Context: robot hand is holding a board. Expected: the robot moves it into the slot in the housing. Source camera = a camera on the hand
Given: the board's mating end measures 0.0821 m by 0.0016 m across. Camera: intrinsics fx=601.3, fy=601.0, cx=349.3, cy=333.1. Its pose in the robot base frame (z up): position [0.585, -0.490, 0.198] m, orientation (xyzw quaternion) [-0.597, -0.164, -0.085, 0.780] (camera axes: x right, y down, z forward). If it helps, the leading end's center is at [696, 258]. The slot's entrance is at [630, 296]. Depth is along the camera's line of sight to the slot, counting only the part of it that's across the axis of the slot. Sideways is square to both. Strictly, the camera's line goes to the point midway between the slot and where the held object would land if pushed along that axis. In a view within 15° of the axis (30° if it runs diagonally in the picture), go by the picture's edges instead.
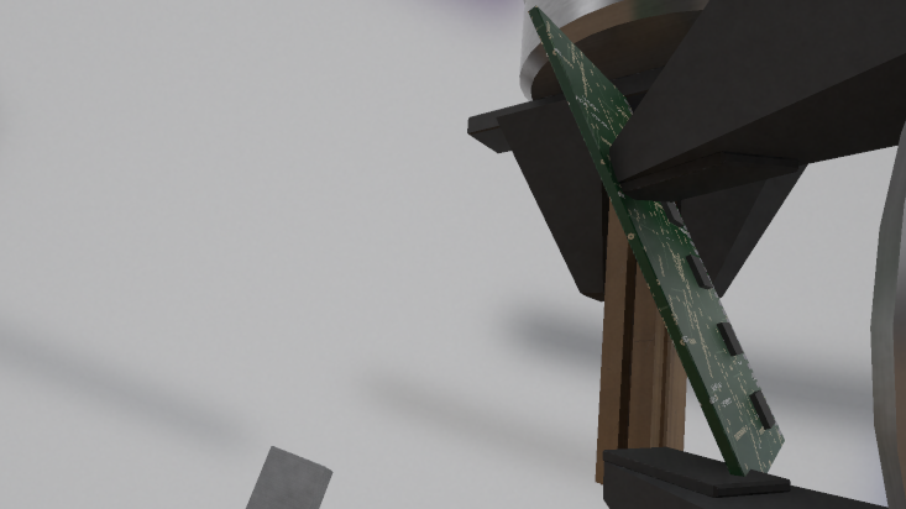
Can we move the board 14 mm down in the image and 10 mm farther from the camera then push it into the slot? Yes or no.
No. Tilt the board's rear end 3° up in the image and 6° farther from the camera, pivoting on its leading end. Twist it 23° clockwise, as seen from its rear end. Then make that move, and push it straight in.
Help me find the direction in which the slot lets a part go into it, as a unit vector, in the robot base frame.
[0.55, 0.77, 0.33]
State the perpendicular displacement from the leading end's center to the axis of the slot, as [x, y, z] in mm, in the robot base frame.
[-10.8, 11.1, -7.8]
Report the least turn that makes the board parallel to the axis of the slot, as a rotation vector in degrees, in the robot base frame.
[-3, 4, -4]
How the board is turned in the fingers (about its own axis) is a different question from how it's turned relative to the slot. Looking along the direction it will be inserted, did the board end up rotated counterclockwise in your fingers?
Yes
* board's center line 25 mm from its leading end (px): [670, 246]
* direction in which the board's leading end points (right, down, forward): [0.64, -0.01, 0.77]
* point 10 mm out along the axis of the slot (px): [615, 290]
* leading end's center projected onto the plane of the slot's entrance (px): [705, 264]
